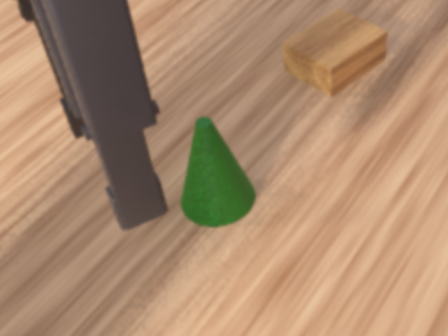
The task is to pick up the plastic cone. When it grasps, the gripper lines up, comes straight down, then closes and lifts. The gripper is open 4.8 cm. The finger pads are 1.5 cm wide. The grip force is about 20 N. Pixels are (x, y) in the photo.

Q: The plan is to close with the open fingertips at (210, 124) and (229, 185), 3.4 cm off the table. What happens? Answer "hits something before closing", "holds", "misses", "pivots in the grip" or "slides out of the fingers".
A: holds
